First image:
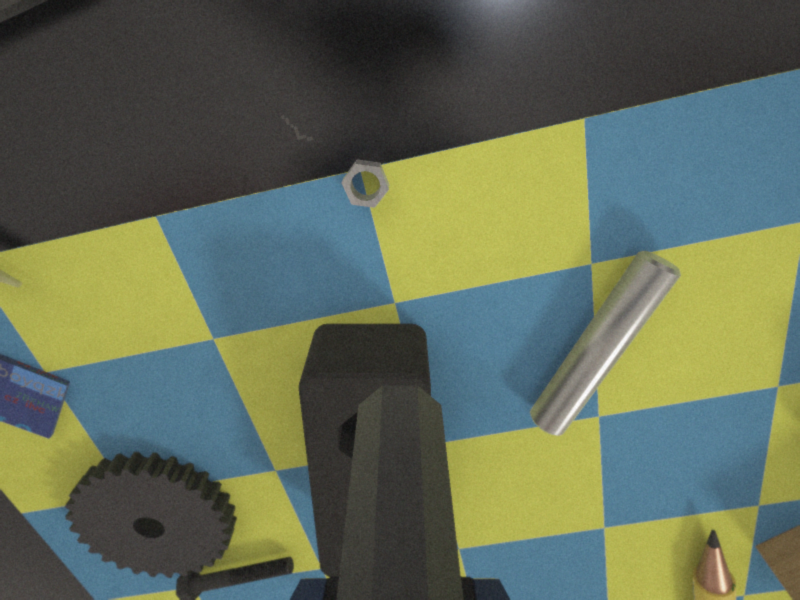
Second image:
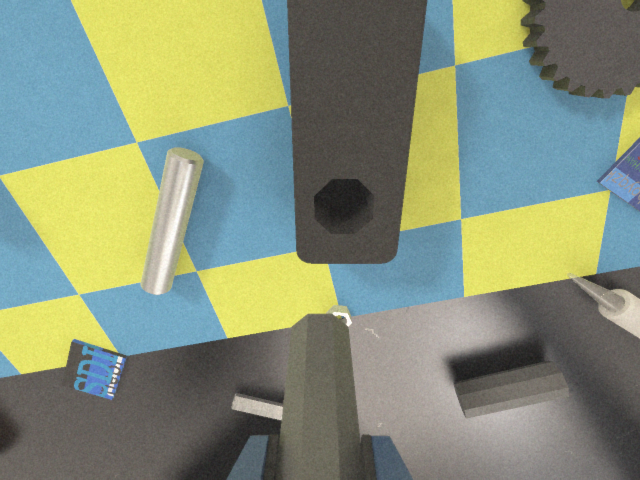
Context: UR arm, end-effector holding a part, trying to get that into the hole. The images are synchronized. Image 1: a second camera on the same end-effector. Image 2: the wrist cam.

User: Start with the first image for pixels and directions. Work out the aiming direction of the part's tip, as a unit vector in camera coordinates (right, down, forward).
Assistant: [0.00, -0.47, 0.89]
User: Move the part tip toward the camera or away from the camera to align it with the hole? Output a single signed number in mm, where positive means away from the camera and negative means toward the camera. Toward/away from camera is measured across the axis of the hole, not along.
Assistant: 27.9
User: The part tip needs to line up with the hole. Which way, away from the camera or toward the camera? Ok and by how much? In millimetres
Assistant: 27.9 mm away
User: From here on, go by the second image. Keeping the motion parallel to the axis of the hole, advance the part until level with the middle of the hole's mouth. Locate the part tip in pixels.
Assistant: [319, 284]
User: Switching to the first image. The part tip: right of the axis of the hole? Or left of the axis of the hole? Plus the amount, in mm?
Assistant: 5.8 mm right
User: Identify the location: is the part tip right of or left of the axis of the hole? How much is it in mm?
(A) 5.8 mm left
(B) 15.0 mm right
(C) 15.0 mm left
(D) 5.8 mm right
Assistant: D
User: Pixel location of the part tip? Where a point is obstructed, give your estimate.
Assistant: [400, 418]
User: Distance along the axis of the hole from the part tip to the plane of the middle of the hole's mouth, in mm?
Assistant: 23.6 mm
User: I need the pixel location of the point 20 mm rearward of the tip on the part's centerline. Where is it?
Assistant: [400, 507]
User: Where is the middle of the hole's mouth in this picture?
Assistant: [372, 439]
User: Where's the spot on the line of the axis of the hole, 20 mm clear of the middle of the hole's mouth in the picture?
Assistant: [367, 504]
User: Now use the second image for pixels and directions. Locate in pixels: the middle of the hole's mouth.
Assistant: [344, 207]
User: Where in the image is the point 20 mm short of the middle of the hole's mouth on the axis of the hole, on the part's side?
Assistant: [349, 239]
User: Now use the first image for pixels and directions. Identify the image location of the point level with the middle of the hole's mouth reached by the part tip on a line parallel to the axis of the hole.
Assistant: [400, 348]
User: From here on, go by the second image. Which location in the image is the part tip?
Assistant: [319, 335]
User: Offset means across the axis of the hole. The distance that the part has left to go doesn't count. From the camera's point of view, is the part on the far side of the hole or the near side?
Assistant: The far side
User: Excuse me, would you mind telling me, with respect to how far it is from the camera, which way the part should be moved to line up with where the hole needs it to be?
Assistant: Nearer the camera
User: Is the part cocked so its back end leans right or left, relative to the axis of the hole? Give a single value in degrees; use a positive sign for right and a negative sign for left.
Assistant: 0
